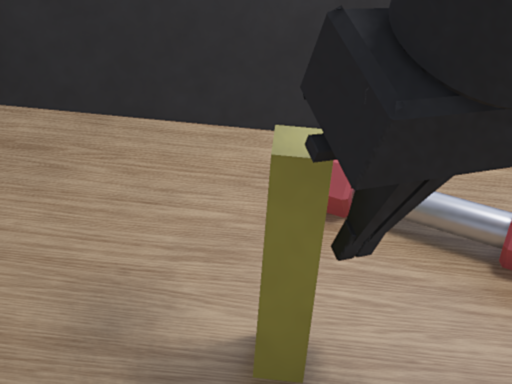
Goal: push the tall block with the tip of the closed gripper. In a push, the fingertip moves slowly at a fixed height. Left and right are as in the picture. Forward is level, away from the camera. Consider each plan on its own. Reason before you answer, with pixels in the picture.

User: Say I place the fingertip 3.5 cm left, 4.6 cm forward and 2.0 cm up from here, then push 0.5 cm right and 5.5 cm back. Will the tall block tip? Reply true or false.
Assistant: Center of mass: (289, 260)
Path: (277, 163) to (293, 218)
The push is 7.8 cm up, and the edge of the base is 1.6 cm past the center of mass.
Tipping takes table friction over about 0.2, and most tables have more.
Answer: true

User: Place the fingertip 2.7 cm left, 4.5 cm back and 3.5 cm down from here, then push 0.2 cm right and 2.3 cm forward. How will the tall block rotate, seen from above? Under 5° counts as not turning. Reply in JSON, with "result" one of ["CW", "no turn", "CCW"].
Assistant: Center of mass: (289, 260)
Path: (291, 374) to (293, 338)
Looking along the push, its line passes 0.5 cm right of the center of mass.
Pushing on the right turns it counterclockwise.
Answer: {"result": "CCW"}

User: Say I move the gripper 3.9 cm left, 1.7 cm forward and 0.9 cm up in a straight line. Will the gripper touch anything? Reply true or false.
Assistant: Path of the gripper's tip: (351, 250) to (267, 209)
Height above the table: 5.7 cm to 6.6 cm
After 0.7 cm, a finger hits the tall block at (316, 239).
Answer: true
